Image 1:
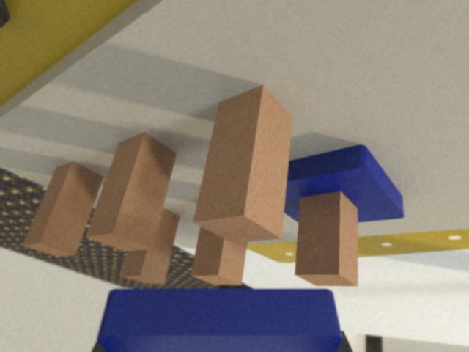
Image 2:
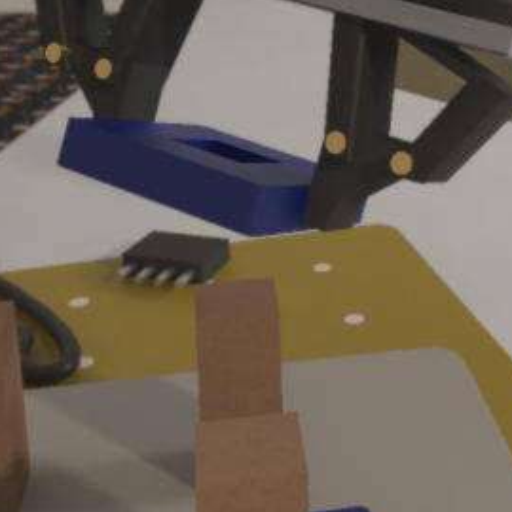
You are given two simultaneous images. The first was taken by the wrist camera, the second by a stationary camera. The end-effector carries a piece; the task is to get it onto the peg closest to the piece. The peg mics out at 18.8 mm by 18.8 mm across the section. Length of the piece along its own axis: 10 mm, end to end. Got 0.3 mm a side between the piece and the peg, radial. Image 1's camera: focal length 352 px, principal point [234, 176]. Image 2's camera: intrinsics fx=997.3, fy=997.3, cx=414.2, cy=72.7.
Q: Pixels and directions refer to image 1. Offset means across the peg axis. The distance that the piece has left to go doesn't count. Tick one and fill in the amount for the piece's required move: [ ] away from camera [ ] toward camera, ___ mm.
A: Toward camera, 5 mm
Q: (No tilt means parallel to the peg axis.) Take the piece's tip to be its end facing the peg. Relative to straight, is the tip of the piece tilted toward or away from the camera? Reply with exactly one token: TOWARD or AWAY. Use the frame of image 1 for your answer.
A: AWAY
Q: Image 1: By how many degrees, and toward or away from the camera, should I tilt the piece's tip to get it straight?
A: 18 degrees, toward the camera.
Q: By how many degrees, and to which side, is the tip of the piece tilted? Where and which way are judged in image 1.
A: 8° to the left
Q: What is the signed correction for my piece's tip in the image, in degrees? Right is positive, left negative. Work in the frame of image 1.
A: 8°
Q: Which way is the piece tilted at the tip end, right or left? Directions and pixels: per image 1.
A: Left
